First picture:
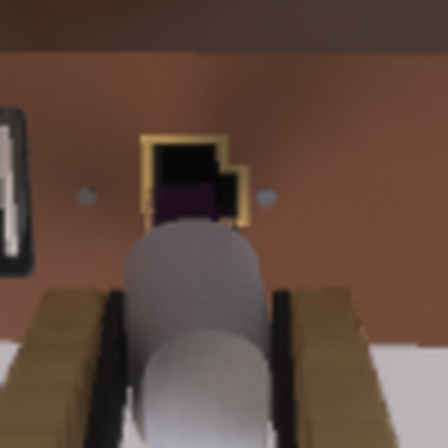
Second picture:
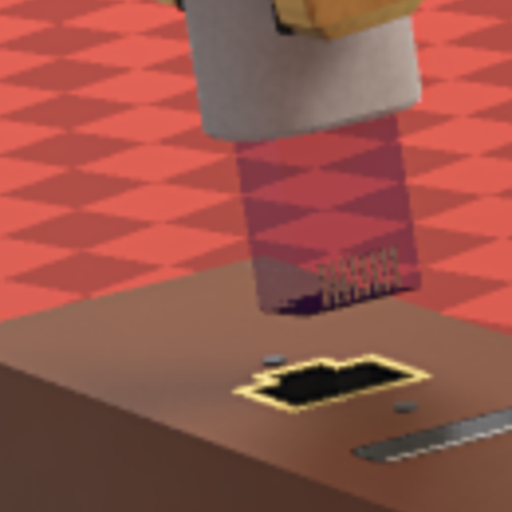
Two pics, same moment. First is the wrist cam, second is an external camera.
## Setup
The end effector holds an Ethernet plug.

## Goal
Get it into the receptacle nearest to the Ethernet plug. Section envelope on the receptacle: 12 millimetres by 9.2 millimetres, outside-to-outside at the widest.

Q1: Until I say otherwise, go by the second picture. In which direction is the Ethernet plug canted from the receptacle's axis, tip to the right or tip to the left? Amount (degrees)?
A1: right, 4°

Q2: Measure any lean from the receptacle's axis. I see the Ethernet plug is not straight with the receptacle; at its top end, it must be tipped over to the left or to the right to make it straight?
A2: It must be tipped to the right.

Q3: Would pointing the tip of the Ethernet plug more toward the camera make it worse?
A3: Yes

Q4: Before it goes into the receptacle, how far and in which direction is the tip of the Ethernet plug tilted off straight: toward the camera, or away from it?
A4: 6° toward the camera

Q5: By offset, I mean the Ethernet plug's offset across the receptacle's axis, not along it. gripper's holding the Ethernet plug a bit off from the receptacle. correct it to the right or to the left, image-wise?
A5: to the left
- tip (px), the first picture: (180, 235)
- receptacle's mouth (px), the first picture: (185, 195)
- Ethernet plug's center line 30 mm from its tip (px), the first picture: (202, 381)
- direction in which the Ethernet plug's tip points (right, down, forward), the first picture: [-0.08, -0.48, 0.87]
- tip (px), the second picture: (341, 300)
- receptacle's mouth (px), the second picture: (333, 383)
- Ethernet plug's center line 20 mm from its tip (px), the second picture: (304, 59)
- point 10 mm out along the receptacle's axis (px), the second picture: (323, 265)
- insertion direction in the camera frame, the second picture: [0.10, 0.98, 0.18]
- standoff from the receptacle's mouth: 6.8 mm
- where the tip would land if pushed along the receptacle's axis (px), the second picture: (347, 380)
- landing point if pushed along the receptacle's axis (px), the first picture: (184, 206)
